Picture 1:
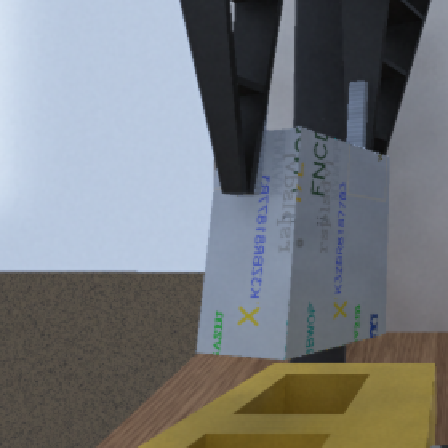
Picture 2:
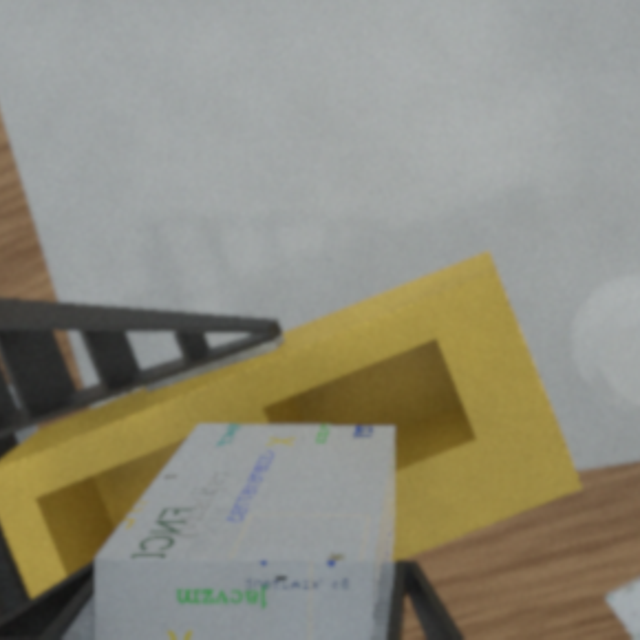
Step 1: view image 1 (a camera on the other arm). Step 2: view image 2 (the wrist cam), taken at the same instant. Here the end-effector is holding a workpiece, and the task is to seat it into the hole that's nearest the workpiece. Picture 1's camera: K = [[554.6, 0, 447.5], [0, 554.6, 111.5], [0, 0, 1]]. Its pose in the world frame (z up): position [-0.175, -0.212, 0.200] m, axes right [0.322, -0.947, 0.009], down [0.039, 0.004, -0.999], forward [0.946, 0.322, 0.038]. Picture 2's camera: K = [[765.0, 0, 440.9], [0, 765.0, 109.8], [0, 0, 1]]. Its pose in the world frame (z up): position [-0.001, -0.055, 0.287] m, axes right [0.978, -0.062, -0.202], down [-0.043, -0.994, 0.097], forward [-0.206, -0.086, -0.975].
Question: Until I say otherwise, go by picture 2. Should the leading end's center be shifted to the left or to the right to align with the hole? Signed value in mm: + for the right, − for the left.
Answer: 10.9

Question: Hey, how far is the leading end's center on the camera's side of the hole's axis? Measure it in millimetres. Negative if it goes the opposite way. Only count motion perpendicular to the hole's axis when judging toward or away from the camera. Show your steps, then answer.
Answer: Picture 2: leading end at [296, 480], hole at [369, 423]
Picture 1: leading end at [300, 342], hole at [310, 391]
Let g be the gap along the axis, d the offset away from picture 2's camera, and s the offset to the right in picture 2
s ≈ -10.9 mm
In picture 2 it looks 13.3 mm out along the axis: 0.4 g + 0.92 d + 0.07 s = 13.3
In picture 1 it looks 10.2 mm out along the axis: 0.98 g - 0.16 d + 0.13 s = 10.2
Solving: g = 13.4 mm, d = 9.5 mm
Answer: -9.5

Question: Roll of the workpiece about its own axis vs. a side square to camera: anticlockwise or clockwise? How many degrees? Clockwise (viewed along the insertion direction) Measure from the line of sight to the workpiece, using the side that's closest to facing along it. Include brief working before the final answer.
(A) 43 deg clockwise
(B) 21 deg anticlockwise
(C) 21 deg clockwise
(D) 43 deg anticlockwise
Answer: Across its leading end, its midline runs from [198, 478] to [394, 481]
Square to the camera, that would run from [205, 443] to [387, 516]
So it's rolled about 21° anticlockwise
Answer: B

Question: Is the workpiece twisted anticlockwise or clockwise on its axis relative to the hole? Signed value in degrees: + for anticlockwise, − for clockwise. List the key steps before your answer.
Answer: Across its leading end, its midline runs from [198, 478] to [394, 481]
Matched to the hole, that would run from [205, 516] to [387, 443]
So it's rolled about 22° clockwise
Answer: -22

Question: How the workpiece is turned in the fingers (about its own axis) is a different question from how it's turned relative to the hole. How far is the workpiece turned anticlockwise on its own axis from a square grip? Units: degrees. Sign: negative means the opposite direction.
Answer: 0

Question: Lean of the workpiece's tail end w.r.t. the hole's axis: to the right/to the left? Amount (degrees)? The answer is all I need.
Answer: 0 deg

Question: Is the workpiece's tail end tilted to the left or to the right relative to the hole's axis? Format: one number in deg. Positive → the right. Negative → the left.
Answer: 0
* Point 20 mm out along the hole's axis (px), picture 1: [315, 306]
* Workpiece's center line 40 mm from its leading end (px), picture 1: [311, 168]
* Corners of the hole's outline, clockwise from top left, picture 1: [231, 414], [285, 374], [369, 374], [343, 414]
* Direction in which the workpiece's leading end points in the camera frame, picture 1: [0.00, 0.97, -0.25]
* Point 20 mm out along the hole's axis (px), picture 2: [359, 467]
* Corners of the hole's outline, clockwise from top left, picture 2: [262, 407], [436, 338], [477, 439], [302, 508]
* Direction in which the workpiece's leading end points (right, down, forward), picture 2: [0.01, -0.01, 1.00]
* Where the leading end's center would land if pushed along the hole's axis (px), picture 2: [308, 449]
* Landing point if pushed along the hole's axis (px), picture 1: [296, 407]

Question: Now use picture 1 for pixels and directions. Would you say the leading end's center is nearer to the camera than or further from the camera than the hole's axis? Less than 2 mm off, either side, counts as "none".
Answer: Nearer

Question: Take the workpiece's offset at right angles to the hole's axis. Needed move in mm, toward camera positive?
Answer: -14.2 mm
